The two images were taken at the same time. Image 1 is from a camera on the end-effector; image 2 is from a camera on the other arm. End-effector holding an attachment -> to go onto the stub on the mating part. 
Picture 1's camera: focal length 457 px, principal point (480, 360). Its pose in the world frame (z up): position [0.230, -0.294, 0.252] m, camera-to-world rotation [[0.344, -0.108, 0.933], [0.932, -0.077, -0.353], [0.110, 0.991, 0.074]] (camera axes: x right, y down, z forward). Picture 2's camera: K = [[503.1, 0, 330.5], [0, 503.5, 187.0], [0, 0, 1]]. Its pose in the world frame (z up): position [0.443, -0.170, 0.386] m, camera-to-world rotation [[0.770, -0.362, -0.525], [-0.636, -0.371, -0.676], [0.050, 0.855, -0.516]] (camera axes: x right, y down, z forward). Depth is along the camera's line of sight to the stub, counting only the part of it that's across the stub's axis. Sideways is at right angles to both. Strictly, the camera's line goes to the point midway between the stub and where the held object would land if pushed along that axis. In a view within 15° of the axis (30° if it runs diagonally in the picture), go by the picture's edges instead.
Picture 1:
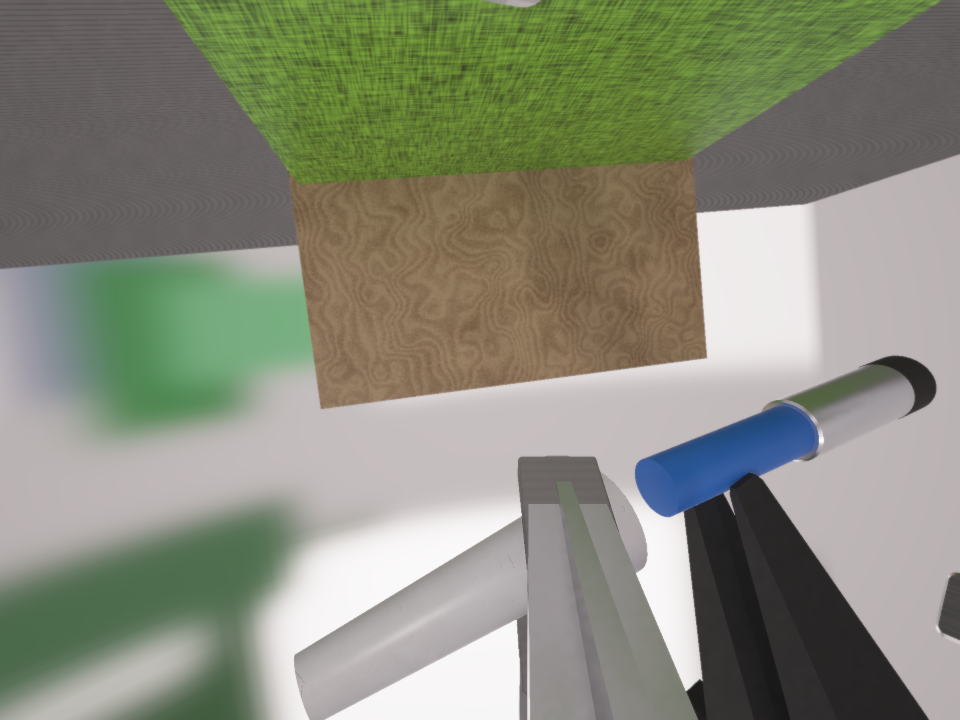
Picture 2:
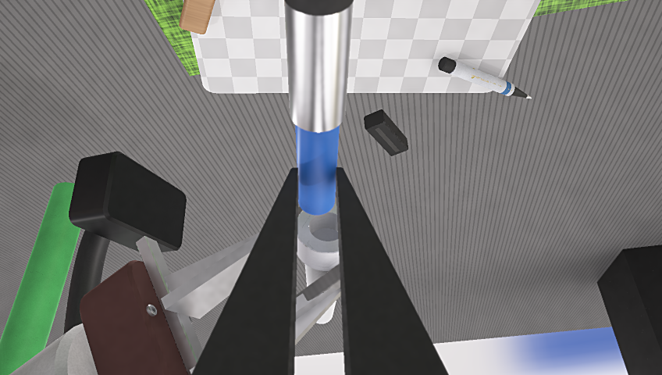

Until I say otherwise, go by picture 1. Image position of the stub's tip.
(655, 487)

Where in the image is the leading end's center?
(607, 517)

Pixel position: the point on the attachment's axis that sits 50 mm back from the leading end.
(403, 632)

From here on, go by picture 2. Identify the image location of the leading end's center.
(327, 226)

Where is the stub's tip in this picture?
(316, 200)

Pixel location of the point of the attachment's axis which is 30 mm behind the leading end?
(324, 269)

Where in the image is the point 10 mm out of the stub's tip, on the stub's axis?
(316, 215)

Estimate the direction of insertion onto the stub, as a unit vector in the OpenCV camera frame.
[0.03, -0.61, -0.79]

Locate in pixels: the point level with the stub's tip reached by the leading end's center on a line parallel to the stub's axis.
(328, 209)

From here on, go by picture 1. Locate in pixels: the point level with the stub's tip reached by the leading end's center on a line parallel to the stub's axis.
(646, 500)

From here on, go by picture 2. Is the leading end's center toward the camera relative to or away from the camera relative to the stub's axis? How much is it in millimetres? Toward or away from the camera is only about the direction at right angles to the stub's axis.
Toward, 4 mm

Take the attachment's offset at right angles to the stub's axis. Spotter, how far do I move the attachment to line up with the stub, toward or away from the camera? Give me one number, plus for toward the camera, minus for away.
-4 mm

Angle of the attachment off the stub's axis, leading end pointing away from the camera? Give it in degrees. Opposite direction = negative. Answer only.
5

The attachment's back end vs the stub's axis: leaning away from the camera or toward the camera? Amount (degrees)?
Toward, 5 deg

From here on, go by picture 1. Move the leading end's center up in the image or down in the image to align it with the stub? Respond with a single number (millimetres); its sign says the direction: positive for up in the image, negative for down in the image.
2

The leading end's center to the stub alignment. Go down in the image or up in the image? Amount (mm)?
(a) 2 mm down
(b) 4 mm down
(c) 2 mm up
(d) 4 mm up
c
